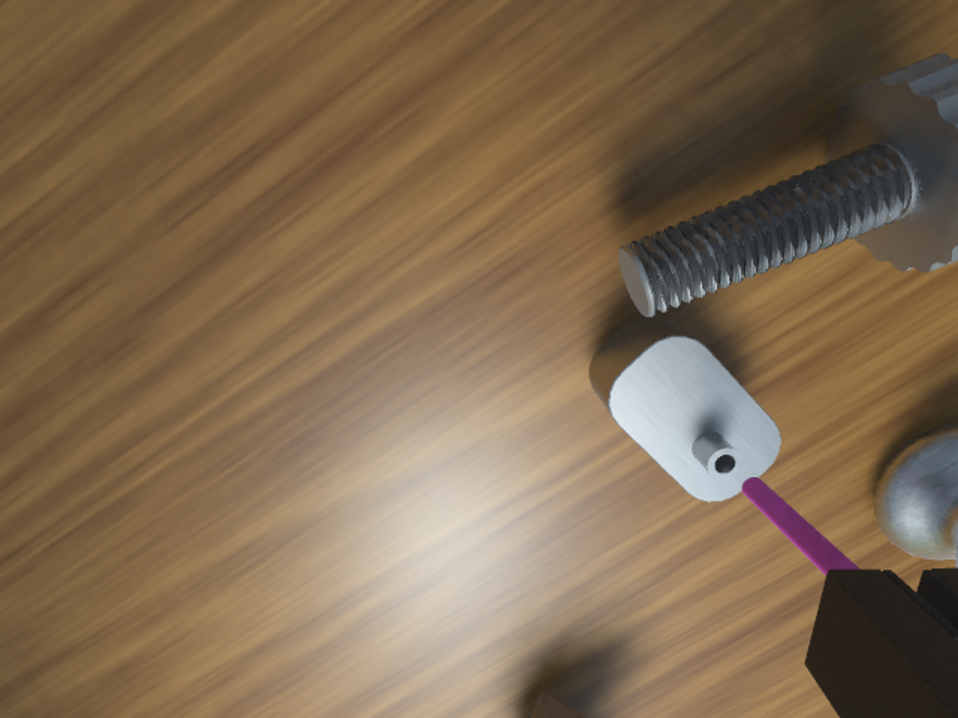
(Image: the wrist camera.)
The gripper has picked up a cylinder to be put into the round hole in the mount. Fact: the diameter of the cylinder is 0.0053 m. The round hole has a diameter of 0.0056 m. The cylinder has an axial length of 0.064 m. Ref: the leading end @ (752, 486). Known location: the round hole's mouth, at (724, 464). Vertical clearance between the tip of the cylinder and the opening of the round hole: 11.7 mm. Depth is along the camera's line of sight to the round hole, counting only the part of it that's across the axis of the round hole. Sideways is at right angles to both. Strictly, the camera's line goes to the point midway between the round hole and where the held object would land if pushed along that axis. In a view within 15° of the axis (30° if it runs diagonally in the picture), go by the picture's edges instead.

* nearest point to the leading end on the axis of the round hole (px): (747, 487)
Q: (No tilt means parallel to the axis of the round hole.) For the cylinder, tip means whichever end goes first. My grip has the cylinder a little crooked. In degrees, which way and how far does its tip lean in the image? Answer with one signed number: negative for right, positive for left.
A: 2°
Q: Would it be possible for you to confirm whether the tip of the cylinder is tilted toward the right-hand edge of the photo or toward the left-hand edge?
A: It is tilted toward the left-hand edge.
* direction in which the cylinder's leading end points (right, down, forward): [-0.06, -0.27, 0.96]
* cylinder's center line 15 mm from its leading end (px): (788, 520)
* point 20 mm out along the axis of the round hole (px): (765, 506)
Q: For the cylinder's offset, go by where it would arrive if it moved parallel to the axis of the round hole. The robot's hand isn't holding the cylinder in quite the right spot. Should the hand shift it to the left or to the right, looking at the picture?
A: It should shift it to the left.
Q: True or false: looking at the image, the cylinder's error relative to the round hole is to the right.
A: True
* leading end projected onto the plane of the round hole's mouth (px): (729, 463)
